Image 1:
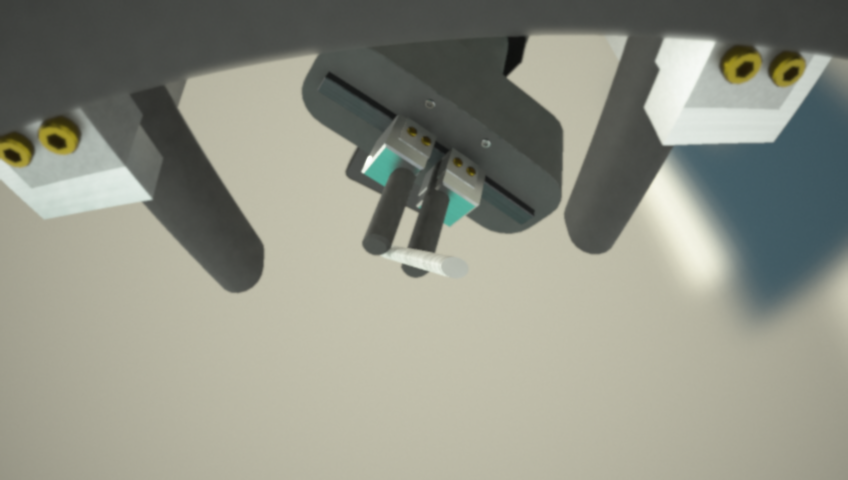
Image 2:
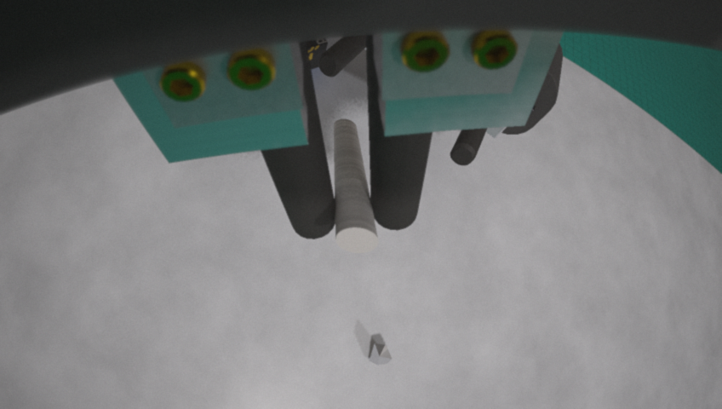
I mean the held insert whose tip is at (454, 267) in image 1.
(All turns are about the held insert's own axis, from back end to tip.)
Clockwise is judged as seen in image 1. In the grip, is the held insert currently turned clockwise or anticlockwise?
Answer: Anticlockwise
